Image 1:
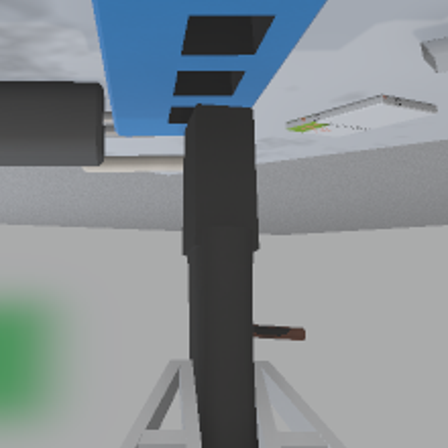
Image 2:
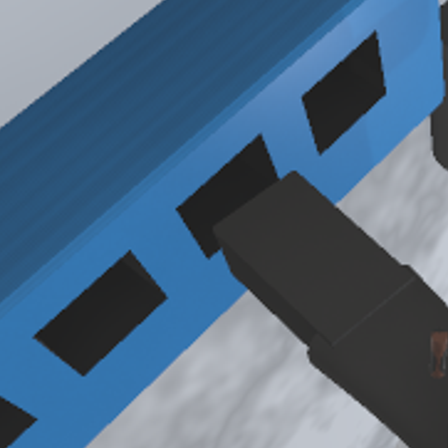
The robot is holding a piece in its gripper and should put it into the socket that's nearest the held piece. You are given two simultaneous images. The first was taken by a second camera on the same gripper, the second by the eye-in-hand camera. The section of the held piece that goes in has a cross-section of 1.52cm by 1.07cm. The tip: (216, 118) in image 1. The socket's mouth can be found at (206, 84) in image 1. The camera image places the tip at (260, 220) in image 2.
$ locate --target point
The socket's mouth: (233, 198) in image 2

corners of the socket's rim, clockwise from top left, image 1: (177, 71), (246, 70), (232, 96), (172, 96)
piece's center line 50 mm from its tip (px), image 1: (220, 419)
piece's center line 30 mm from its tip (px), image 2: (400, 351)
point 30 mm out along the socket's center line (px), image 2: (380, 305)
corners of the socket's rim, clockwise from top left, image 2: (175, 209), (260, 132), (283, 189), (208, 260)
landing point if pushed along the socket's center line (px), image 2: (226, 196)
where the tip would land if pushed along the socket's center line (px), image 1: (214, 83)

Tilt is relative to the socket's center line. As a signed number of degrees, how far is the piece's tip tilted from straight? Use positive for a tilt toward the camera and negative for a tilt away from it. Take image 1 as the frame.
-5.7°

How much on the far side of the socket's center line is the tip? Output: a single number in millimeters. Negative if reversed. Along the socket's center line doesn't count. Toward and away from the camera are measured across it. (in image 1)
-0.7

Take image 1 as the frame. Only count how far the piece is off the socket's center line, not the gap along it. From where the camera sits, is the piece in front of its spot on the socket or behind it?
in front

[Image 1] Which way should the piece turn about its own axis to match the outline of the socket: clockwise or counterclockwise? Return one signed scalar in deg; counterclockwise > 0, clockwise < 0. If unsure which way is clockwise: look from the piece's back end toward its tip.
4.0

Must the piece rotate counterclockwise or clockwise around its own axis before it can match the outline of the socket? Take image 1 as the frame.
counterclockwise

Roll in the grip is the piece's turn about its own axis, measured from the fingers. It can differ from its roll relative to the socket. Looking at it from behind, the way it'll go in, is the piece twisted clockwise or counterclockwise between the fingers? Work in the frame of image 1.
clockwise
